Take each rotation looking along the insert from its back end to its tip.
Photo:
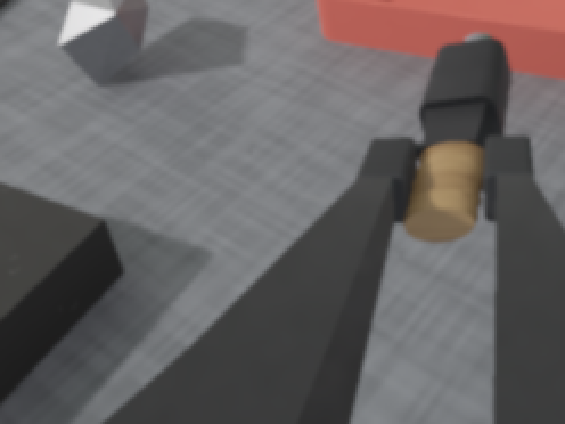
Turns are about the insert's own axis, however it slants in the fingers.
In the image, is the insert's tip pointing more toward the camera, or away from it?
Away

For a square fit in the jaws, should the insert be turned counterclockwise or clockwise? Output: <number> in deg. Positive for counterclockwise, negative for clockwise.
-11

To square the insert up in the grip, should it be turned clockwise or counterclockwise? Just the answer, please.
Clockwise
